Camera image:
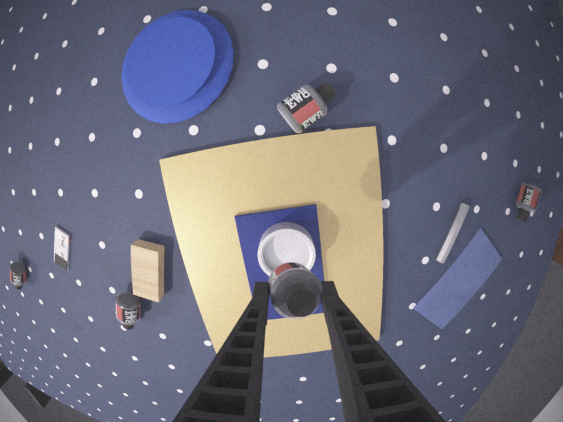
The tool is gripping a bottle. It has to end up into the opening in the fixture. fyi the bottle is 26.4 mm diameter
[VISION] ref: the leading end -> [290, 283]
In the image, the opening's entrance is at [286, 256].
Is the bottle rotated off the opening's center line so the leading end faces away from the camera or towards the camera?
away

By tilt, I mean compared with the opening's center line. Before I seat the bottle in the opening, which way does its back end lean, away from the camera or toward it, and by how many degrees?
Toward the camera, by 17 degrees.

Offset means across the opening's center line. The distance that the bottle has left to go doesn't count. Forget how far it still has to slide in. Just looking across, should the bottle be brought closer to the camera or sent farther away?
farther away

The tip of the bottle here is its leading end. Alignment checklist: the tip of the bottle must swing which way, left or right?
right

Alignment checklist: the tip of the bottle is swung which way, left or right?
left
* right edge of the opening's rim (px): [310, 255]
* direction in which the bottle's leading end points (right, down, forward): [-0.10, 0.05, 0.99]
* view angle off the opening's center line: 25°
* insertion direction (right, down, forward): [0.00, -0.26, 0.97]
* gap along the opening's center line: 41.8 mm
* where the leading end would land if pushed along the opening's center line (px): [288, 254]
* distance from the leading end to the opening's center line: 2.2 mm
